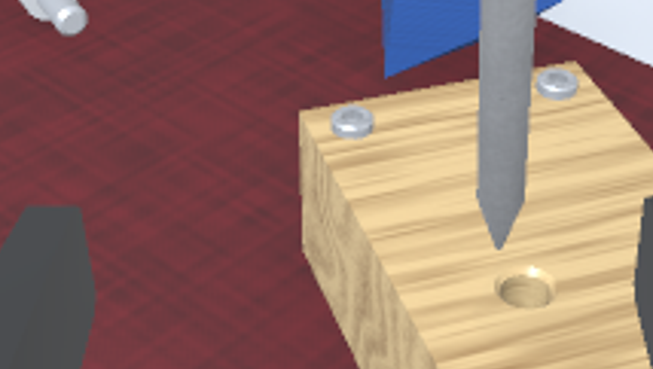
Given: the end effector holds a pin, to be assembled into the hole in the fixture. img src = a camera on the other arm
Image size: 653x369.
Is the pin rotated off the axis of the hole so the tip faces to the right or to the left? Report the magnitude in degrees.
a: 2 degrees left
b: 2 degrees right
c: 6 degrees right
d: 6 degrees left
b

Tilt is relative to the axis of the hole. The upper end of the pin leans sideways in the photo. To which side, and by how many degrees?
Left, 2°

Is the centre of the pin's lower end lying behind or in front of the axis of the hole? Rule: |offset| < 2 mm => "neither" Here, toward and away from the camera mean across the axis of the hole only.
neither

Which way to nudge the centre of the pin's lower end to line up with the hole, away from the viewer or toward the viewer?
Away

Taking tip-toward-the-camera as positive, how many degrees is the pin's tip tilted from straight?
-6 degrees

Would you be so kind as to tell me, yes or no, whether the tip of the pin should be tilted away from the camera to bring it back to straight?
No
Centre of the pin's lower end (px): [498, 247]
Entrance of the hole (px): [526, 287]
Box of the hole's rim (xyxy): [500, 270, 552, 304]
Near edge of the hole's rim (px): [524, 304]
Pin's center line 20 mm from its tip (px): [504, 102]
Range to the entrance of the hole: 14.4 cm
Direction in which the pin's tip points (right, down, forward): [0.02, 0.67, 0.74]
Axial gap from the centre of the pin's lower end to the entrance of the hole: 6.5 mm
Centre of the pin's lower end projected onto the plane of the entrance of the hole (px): [494, 292]
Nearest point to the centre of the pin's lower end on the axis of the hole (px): [531, 242]
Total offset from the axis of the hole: 3.8 mm
